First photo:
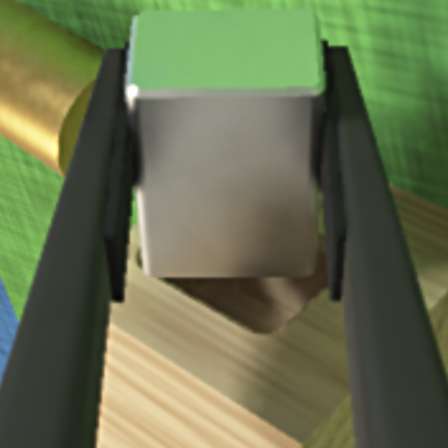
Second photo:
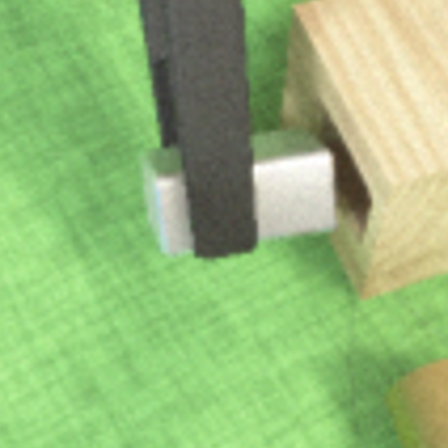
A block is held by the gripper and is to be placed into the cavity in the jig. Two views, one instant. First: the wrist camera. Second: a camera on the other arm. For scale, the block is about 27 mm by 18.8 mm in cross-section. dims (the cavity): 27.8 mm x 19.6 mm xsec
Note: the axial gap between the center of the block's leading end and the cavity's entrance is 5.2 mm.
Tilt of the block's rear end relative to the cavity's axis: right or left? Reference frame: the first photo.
right
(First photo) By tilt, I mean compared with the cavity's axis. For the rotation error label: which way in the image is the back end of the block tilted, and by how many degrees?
Right, 5°
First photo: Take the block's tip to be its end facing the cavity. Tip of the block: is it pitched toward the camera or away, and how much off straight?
Away, 8°
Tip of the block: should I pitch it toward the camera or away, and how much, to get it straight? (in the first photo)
Toward, 8°
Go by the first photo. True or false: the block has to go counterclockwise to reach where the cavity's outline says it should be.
False.
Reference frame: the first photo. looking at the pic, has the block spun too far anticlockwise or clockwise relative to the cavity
anticlockwise
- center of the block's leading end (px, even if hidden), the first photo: (229, 234)
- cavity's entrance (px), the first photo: (242, 257)
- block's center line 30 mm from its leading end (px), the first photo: (226, 95)
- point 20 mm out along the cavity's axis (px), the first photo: (227, 160)
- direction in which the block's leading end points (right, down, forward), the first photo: [0.02, 0.77, 0.64]
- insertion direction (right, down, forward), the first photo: [0.12, 0.83, 0.54]
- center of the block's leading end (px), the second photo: (320, 177)
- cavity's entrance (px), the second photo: (338, 170)
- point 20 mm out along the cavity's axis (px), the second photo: (258, 195)
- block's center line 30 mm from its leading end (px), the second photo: (191, 197)
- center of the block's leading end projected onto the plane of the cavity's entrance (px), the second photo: (340, 170)
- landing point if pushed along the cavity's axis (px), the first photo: (233, 258)
